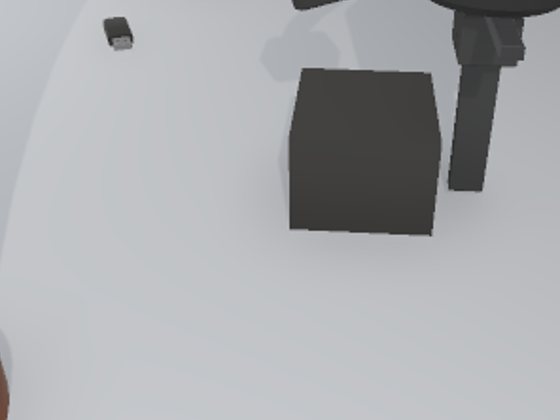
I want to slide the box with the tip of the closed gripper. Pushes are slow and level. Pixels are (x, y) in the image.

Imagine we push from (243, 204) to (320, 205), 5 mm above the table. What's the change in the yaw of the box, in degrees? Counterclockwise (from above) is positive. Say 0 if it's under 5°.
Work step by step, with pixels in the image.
In the image, it goes mostly right.
The center of mass is at (363, 147). Projected to the push's height, it's at (361, 181).
The push's line passes below the center of mass.
Pushing right, below the center of mass, turns it counterclockwise.
Answer: 15
